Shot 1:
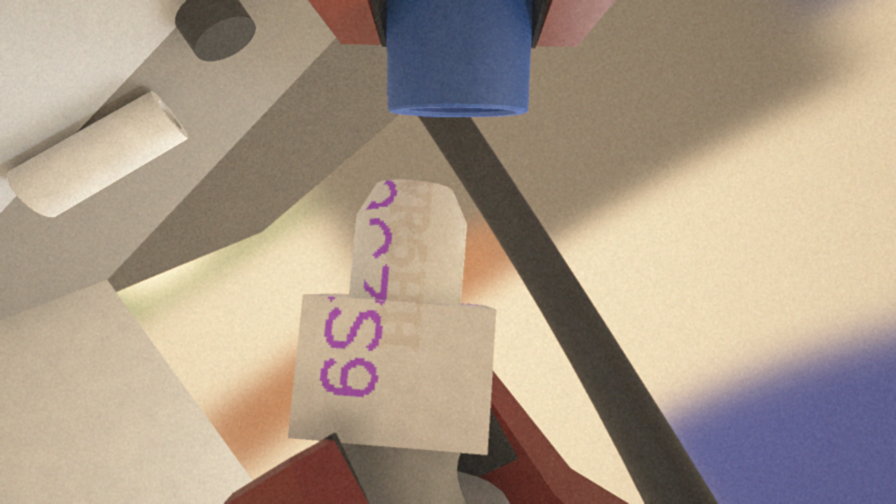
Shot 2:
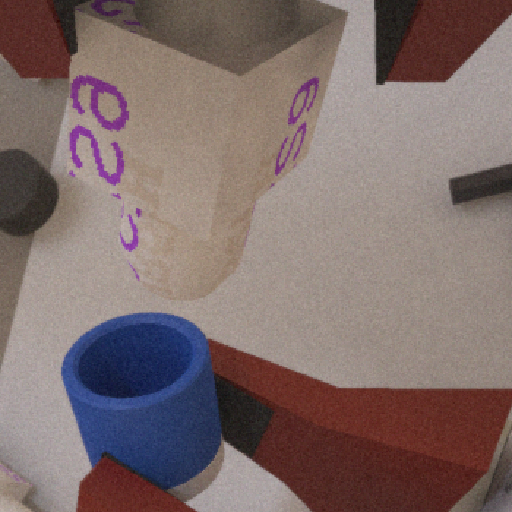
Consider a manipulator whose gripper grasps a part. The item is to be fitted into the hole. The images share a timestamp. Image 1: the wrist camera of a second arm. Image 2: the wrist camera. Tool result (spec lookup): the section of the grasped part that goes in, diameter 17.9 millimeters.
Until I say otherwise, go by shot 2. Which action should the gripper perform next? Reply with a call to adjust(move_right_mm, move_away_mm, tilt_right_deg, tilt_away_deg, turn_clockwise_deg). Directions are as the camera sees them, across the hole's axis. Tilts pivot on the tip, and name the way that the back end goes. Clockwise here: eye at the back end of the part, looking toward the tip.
adjust(-8.9, -1.4, -15, 8, 0)
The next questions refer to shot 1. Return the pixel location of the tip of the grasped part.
(414, 188)
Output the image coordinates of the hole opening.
(457, 112)
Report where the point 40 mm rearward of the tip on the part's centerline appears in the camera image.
(393, 440)
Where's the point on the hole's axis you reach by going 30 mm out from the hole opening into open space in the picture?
(454, 282)
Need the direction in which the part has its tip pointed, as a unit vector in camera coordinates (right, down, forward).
[0.08, -0.99, 0.10]
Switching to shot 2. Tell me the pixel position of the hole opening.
(134, 355)
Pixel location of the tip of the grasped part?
(176, 272)
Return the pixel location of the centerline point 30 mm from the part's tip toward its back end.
(209, 77)
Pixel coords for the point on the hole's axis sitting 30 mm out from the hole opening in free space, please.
(93, 181)
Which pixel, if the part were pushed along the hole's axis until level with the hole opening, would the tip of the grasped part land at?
(188, 338)
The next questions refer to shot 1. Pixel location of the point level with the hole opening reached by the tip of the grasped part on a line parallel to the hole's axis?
(414, 109)
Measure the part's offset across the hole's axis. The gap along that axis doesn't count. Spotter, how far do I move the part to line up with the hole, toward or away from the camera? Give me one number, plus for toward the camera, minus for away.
-6 mm
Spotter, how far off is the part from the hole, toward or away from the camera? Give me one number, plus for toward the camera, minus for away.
+6 mm
